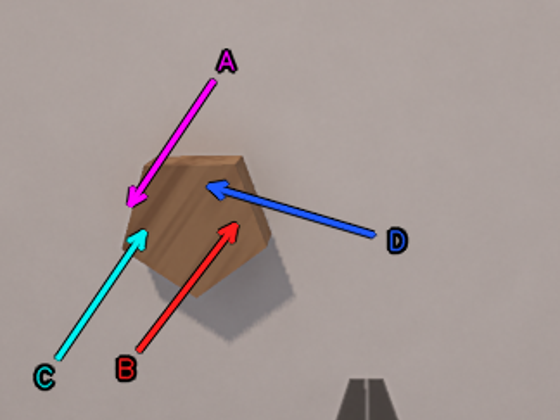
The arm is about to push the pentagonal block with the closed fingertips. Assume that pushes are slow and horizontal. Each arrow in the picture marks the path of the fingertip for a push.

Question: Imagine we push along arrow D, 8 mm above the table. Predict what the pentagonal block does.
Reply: It slides, and turns counterclockwise by about 20° (seen from above).
